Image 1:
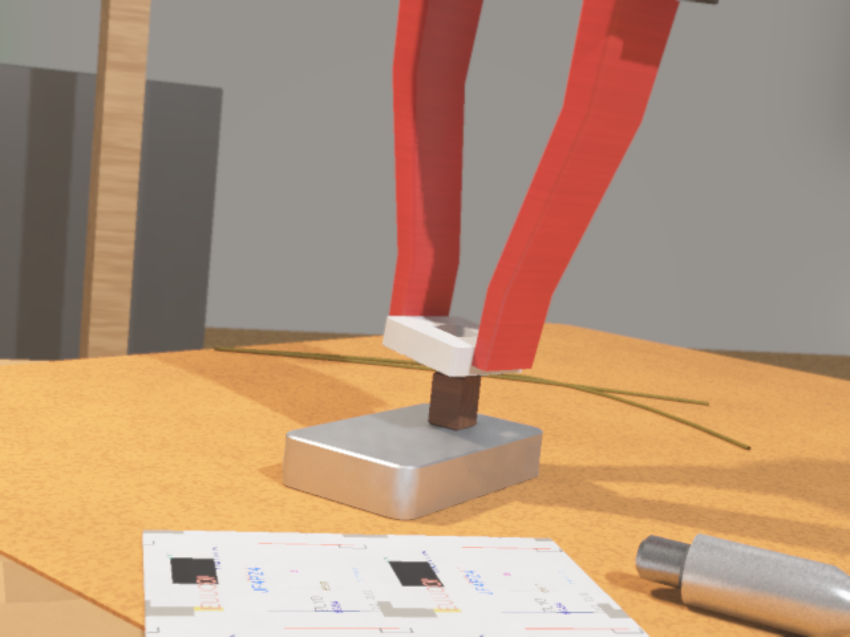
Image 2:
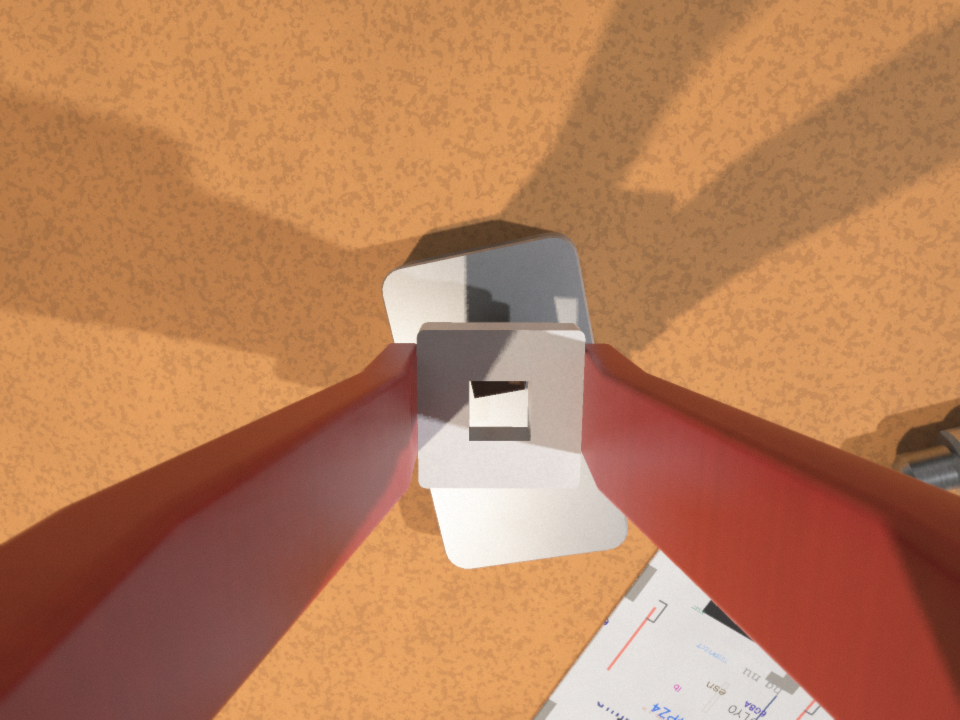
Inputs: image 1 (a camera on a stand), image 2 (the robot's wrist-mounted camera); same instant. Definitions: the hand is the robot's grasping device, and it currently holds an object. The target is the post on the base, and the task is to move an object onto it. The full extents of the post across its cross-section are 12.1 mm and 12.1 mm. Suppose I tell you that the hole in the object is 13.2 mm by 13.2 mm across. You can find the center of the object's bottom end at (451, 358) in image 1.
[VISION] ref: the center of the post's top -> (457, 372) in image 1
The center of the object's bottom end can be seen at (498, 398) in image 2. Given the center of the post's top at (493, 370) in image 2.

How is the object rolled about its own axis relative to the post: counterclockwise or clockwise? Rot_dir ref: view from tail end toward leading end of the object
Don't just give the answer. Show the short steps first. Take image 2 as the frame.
Across its leading end, its midline runs from (421, 398) to (575, 399)
Matched to the post, that would run from (423, 414) to (574, 382)
So it's rolled about 12° clockwise
=> Clockwise

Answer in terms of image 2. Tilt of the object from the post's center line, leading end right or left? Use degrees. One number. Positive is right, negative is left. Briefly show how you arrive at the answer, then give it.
Leading end at (498, 398)
10 mm back along its center line: (500, 411)
If it were straight, that would be at (494, 412)
The difference has a component of 5.1 px right
At about 4.75 px/mm, that's 5.1 / 4.75 = 1.1 mm
Its tail end leans asin(1.1 / 10) = 6° that way, so its leading end points left
=> -6

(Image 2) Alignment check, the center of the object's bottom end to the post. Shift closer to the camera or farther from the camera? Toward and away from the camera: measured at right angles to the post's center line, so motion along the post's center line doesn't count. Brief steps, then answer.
Image 2: leading end at (498, 398), post at (493, 370)
Image 1: leading end at (451, 358), post at (457, 372)
Let g be the gap along the axis, d the offset away from image 2's camera, and s the offset to the right in image 2
s ≈ 3.1 mm
In image 2 it looks 5.6 mm out along the axis: 0.26 g + 0.96 d - 0.04 s = 5.6
In image 1 it looks 4.5 mm out along the axis: 0.98 g - 0.09 d - 0.16 s = 4.5
Solving: g = 5.5 mm, d = 4.5 mm
=> Closer

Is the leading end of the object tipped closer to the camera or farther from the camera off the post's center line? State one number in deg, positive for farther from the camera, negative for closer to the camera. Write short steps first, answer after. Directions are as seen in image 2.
Leading end at (498, 398)
10 mm back along its center line: (500, 411)
If it were straight, that would be at (494, 412)
The difference has a component of 2.3 px closer to the camera
At about 4.51 px/mm, that's 2.3 / 4.51 = 0.5 mm
Its tail end leans asin(0.5 / 10) = 3° that way, so its leading end points farther from the camera
=> 3

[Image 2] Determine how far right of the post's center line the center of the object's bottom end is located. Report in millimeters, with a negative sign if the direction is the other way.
3.1

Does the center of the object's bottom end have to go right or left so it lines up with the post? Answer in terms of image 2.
Left
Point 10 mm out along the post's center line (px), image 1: (460, 343)
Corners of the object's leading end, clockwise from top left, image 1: (380, 344), (453, 342), (523, 372), (450, 377)
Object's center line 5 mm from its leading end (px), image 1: (454, 344)
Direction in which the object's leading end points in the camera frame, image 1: [-0.19, 0.96, 0.21]
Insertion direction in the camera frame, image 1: [-0.10, 0.99, 0.13]
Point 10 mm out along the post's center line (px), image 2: (489, 381)
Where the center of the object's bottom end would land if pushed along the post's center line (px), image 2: (500, 392)
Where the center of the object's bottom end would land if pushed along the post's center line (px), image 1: (450, 374)

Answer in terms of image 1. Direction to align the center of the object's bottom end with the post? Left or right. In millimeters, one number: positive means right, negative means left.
2.4
